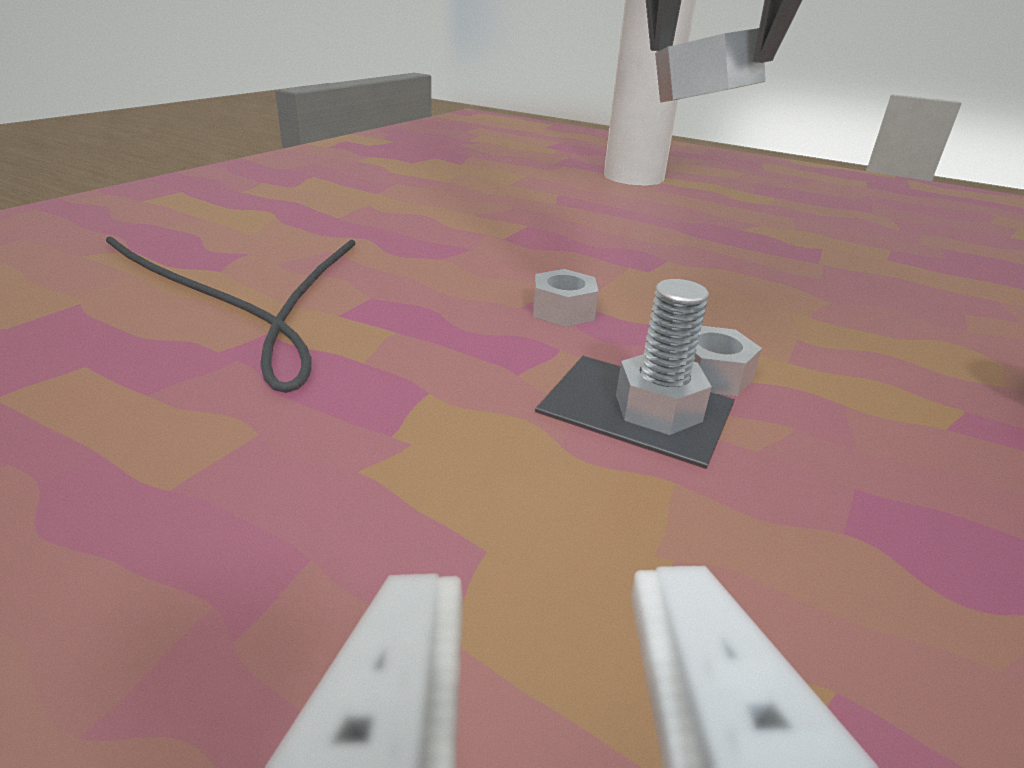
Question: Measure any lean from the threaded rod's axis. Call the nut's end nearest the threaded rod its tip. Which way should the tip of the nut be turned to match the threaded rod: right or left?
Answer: Left

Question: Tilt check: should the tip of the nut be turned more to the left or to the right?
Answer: left

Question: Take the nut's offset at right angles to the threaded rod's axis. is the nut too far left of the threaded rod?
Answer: yes

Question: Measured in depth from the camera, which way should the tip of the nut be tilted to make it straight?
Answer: Away from the camera

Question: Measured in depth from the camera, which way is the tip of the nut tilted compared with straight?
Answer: Toward the camera

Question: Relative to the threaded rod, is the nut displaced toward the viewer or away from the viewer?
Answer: Away from the viewer
